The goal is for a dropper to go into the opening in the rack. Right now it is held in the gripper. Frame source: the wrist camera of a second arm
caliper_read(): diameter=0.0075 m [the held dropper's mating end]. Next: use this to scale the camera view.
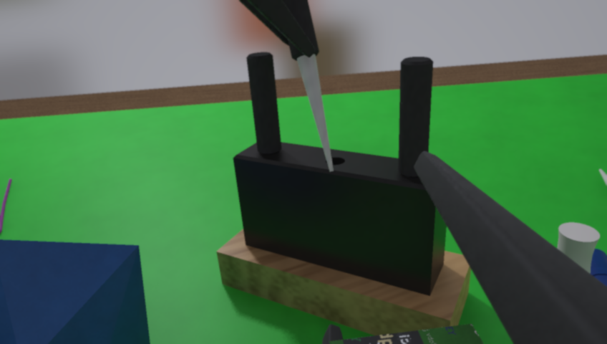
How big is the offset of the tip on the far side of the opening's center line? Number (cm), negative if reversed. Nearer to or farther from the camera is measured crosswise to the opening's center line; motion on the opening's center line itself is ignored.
-1.3
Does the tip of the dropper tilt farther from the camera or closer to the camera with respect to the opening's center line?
closer
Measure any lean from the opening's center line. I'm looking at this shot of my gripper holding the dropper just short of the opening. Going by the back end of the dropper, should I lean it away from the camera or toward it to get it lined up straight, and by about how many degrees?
Toward the camera, 24°
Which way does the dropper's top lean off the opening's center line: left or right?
left
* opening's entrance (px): (335, 161)
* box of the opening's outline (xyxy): [325, 157, 345, 165]
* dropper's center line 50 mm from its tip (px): (303, 47)
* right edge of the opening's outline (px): (345, 160)
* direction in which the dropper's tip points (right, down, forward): [0.22, 0.98, 0.01]
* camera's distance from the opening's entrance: 19.0 cm
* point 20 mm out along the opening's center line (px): (333, 115)
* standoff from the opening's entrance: 0.1 cm
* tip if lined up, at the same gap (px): (335, 158)
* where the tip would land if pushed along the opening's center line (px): (331, 174)
